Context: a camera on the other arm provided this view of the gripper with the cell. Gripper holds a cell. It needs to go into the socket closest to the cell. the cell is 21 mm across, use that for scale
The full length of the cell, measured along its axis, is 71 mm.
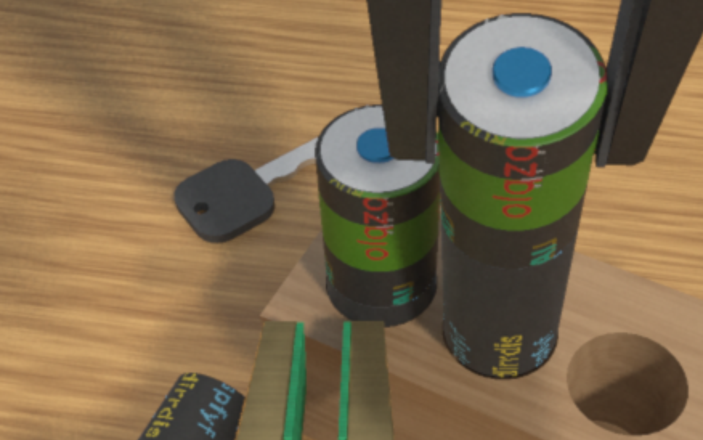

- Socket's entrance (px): (500, 330)
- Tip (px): (500, 325)
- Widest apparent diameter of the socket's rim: 117 px
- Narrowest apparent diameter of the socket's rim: 95 px
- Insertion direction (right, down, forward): [0.02, 0.56, 0.83]
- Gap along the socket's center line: 1.5 mm
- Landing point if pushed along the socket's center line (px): (499, 329)
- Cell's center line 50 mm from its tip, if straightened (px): (529, 130)
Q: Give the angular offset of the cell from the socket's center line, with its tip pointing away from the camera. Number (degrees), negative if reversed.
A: 8
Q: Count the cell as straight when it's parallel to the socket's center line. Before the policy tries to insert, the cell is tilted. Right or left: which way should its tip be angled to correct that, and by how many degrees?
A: Left, 2 degrees
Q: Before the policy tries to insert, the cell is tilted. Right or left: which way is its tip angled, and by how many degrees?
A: Right, 2 degrees
